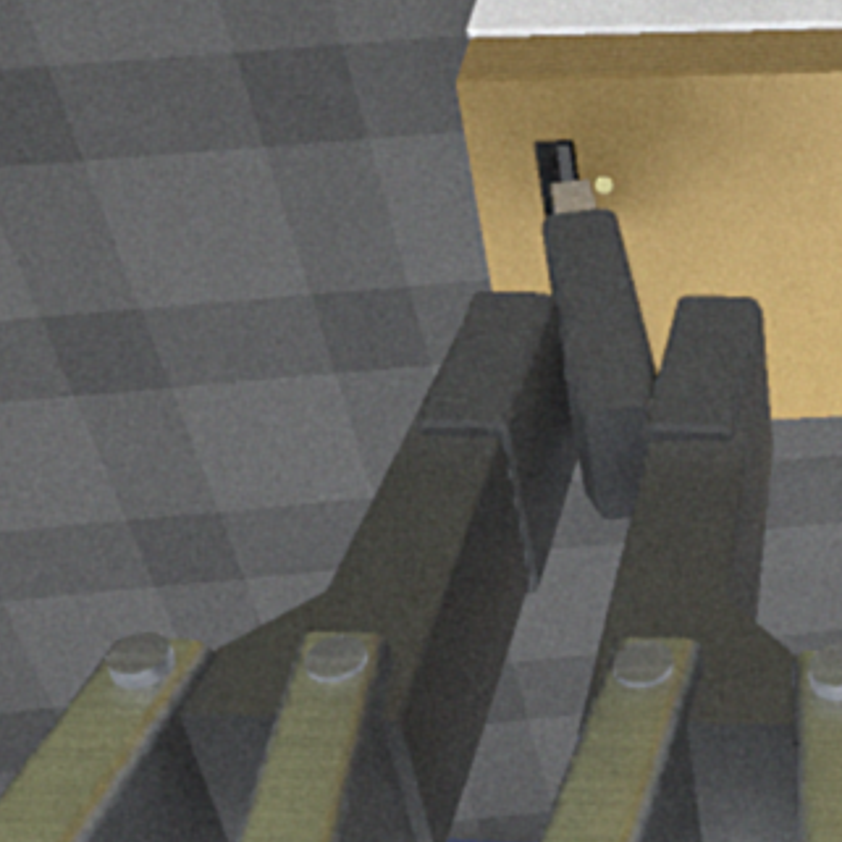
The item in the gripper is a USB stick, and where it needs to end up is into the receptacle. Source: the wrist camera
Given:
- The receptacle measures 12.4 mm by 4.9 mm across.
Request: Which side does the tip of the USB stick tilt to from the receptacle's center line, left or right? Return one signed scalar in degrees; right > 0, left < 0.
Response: -9.2
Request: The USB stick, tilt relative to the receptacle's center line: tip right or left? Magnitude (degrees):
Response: 9.2° left
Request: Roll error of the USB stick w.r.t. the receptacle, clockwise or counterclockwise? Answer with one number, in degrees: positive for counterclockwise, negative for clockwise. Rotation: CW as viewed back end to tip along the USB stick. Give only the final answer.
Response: 0.0
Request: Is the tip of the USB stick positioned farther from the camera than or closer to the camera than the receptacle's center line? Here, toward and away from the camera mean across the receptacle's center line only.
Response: farther
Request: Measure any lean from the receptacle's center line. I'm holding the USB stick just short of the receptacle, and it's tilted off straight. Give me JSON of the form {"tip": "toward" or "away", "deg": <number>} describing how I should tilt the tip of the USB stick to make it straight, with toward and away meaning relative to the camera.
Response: {"tip": "toward", "deg": 6.1}
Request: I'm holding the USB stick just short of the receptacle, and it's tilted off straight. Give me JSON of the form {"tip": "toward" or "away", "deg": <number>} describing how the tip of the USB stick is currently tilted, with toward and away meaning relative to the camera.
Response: {"tip": "away", "deg": 6.1}
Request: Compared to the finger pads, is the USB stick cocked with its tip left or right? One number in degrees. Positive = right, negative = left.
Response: -16.8
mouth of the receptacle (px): (560, 185)
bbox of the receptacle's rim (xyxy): [532, 139, 586, 230]
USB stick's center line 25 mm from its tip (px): (597, 326)
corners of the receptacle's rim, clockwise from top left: (532, 140), (574, 139), (586, 229), (546, 230)
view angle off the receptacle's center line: 29.5°
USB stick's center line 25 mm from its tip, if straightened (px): (556, 342)
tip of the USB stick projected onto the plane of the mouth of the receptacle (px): (580, 202)
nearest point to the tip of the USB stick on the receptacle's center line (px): (555, 208)
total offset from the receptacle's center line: 3 mm
